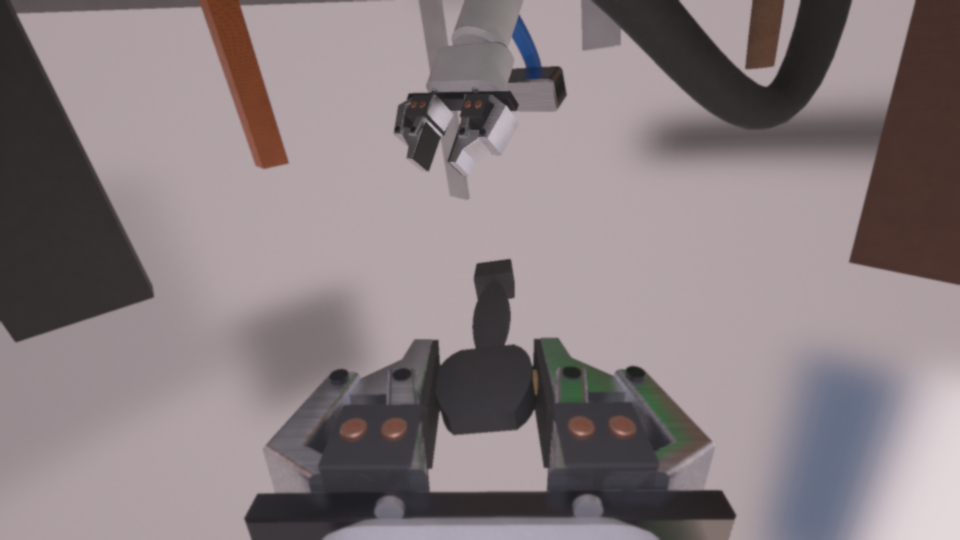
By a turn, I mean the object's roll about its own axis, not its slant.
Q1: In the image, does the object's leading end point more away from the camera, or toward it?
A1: Away
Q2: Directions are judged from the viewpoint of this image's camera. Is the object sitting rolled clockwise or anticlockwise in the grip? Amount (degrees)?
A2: Anticlockwise, 9°
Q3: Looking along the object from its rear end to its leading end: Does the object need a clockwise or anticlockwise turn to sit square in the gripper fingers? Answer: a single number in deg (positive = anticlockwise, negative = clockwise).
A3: -9
